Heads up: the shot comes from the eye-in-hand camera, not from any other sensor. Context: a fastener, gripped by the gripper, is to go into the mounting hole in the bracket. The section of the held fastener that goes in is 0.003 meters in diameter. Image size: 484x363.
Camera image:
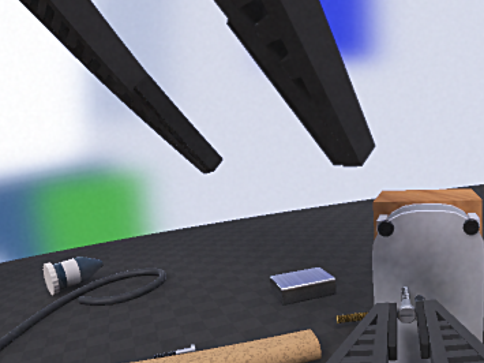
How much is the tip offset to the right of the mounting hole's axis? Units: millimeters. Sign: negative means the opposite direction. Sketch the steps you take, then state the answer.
Tip at (405,290), mounting hole at (419,299)
Gap along the axis ≈ 4.6 mm
Pushed straight in, it lands at (405,285)
Its miss has a component of 14.6 px to the left
Scale that way ≈ 2.75 px/mm
Offset = 14.6 / 2.75 = 5.3 mm
Answer: -5.3

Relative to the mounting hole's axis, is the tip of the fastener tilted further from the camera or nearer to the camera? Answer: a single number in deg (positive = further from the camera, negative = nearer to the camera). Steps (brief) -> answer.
Tip at (405,290)
20 mm back along its center line: (406,311)
If it were straight, that would be at (402,313)
The difference has a component of 2.3 px nearer to the camera
At about 2.97 px/mm, that's 2.3 / 2.97 = 0.8 mm
Its rear end leans asin(0.8 / 20) = 2° that way, so its tip points further from the camera
Answer: 2

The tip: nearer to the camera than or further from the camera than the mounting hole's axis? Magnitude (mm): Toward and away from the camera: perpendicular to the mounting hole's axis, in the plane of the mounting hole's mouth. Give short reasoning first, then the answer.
Tip at (405,290), mounting hole at (419,299)
Gap along the axis ≈ 4.6 mm
Pushed straight in, it lands at (405,285)
Its miss has a component of 12.9 px nearer to the camera
Scale that way ≈ 2.56 px/mm
Offset = 12.9 / 2.56 = 5.0 mm
Answer: nearer, 5.0 mm
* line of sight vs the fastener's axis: 19 deg
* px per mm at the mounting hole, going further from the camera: 2.5
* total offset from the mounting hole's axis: 7.3 mm
